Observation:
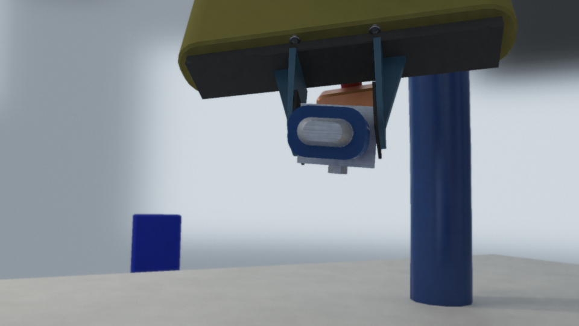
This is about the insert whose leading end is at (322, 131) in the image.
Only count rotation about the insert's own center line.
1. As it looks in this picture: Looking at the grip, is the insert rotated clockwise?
Yes
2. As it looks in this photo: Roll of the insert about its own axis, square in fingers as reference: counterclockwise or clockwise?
Clockwise
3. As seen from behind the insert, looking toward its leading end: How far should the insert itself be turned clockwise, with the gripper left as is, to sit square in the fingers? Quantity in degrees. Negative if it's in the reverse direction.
8
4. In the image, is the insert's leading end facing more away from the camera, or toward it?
Toward
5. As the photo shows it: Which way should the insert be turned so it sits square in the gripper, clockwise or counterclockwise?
Counterclockwise
